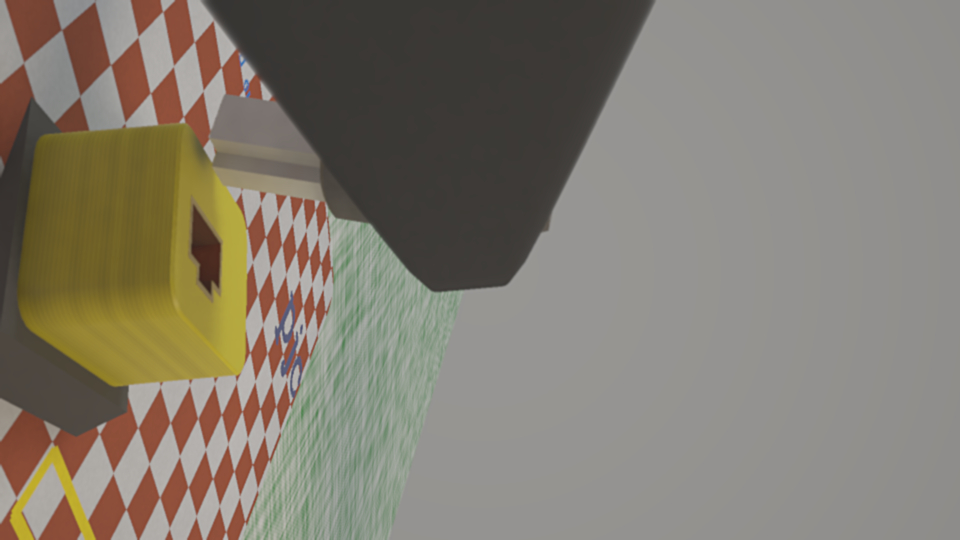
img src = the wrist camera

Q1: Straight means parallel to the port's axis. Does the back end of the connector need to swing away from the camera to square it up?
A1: Yes
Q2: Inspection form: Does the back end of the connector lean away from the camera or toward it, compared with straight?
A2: The back end leans 7.9° toward the camera.
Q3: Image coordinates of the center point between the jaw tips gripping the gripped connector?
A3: [462, 202]
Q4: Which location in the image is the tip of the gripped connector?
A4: [228, 139]
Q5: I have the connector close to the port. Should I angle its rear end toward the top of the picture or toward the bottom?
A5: Top
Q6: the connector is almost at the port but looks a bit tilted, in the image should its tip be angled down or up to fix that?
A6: its tip should be angled down.
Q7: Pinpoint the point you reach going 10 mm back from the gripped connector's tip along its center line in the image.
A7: [301, 151]
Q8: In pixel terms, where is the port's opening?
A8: [206, 248]
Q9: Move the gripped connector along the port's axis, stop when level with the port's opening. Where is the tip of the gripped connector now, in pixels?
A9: [202, 142]
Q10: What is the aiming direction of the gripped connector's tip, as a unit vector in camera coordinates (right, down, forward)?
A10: [-0.98, -0.16, 0.09]
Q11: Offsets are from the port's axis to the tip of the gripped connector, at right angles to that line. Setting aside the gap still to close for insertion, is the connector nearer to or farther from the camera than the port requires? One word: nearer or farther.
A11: farther
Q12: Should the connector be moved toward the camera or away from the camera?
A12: toward the camera
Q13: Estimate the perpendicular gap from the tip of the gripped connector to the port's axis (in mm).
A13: 14.2 mm
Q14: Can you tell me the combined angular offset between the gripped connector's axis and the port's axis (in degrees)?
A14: 15.6°
